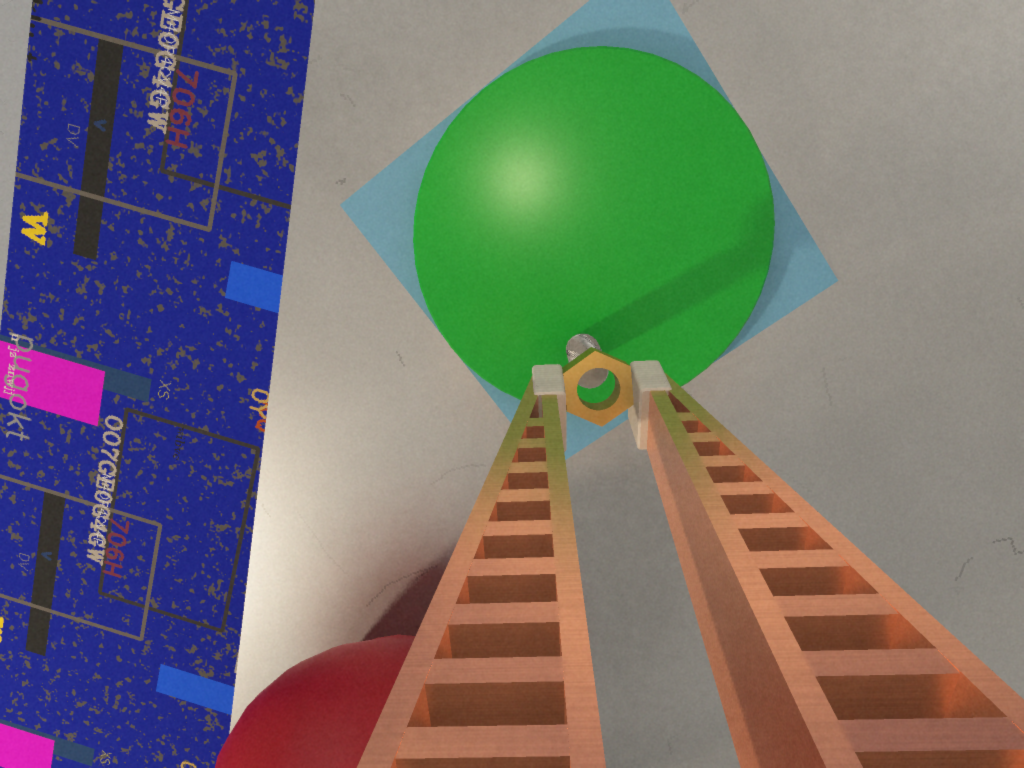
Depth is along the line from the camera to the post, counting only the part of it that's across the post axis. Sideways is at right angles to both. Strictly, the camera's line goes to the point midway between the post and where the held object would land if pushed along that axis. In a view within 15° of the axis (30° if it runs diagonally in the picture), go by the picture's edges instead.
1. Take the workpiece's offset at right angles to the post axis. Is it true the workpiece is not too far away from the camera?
No
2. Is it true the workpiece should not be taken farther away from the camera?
Yes
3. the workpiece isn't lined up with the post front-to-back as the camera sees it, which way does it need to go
forward, toward the camera
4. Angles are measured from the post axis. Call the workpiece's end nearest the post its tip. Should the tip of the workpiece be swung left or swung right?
It should be swung right.
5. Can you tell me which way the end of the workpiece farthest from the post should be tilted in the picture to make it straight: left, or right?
Left
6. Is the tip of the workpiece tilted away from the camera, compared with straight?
Yes
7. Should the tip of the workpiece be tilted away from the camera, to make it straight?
No
